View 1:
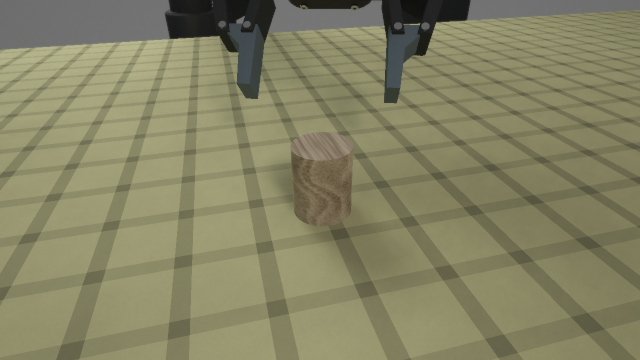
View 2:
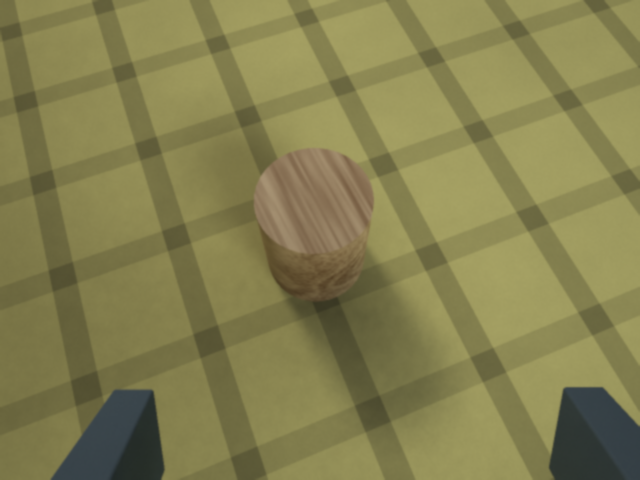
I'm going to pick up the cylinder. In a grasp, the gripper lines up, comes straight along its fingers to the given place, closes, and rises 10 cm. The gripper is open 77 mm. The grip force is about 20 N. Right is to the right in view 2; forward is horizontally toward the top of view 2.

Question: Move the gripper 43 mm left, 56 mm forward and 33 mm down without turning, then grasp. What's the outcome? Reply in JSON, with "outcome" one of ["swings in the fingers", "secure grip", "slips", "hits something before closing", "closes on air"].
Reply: {"outcome": "hits something before closing"}

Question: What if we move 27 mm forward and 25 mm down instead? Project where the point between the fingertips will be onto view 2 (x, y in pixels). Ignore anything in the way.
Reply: (349, 328)
